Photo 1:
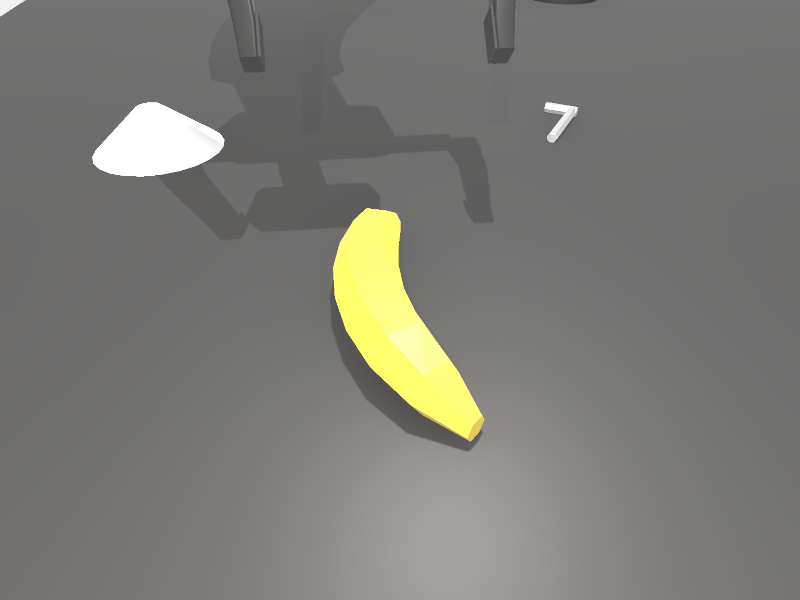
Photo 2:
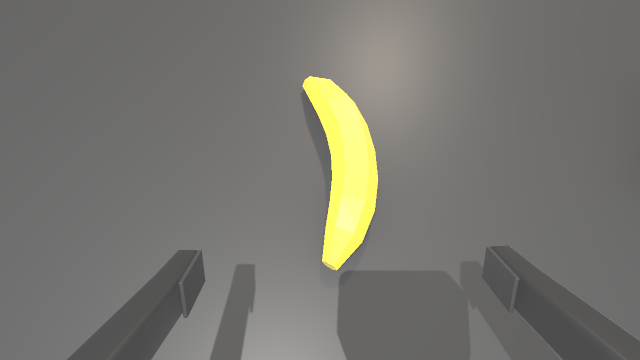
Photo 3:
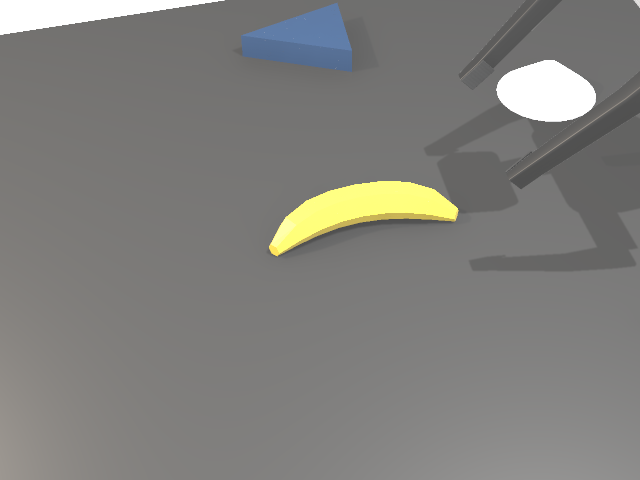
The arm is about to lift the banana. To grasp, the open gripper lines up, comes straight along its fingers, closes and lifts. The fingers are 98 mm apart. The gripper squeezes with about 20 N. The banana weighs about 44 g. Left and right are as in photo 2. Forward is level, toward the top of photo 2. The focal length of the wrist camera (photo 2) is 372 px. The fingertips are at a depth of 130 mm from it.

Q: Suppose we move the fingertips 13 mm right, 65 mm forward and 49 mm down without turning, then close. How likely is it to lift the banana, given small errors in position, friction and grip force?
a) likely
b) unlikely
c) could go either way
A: c

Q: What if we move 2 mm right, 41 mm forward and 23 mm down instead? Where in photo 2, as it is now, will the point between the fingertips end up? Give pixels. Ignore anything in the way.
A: (341, 186)

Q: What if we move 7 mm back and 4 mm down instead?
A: (344, 286)
